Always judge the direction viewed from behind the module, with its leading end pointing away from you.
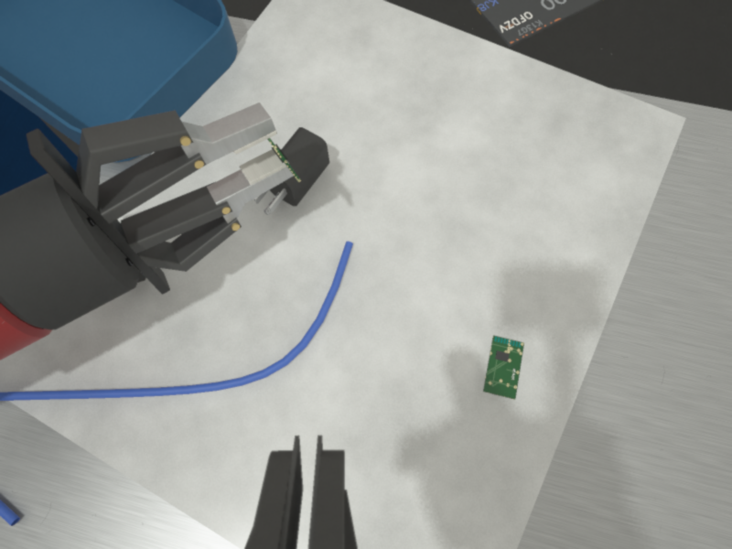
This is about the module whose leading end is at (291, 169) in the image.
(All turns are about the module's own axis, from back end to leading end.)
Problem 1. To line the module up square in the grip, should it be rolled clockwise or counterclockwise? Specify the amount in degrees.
Counterclockwise, 12 degrees
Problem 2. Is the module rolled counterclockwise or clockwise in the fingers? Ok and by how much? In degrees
Clockwise, 12 degrees
